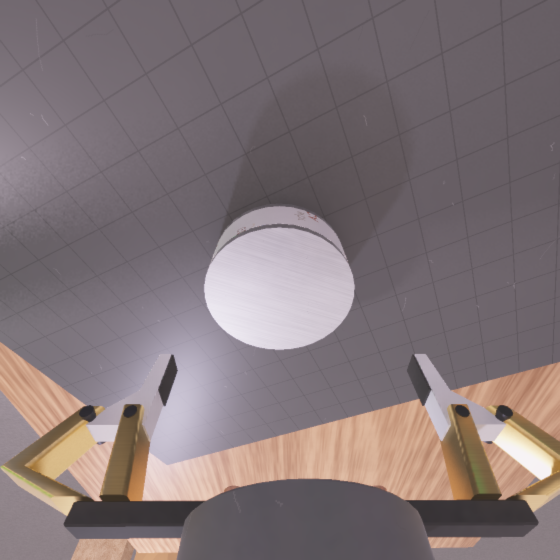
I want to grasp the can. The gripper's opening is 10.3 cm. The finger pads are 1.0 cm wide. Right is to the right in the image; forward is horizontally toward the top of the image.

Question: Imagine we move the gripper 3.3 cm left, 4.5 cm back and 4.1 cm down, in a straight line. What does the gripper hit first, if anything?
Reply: Nothing

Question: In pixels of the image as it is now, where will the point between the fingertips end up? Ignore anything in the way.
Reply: [235, 361]

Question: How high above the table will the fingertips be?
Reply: 4.2 cm

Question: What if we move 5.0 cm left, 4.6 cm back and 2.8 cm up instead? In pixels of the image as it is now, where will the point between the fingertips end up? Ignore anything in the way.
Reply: [181, 483]

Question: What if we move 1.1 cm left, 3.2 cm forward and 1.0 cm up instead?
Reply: [264, 322]

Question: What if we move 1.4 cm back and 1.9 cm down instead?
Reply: [290, 351]

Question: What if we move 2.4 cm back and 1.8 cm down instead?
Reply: [290, 368]

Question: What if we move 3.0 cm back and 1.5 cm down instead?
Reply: [290, 379]

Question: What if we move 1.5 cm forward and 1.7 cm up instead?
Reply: [295, 369]

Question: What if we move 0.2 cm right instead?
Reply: [297, 362]

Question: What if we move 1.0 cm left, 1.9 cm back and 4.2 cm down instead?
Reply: [272, 329]
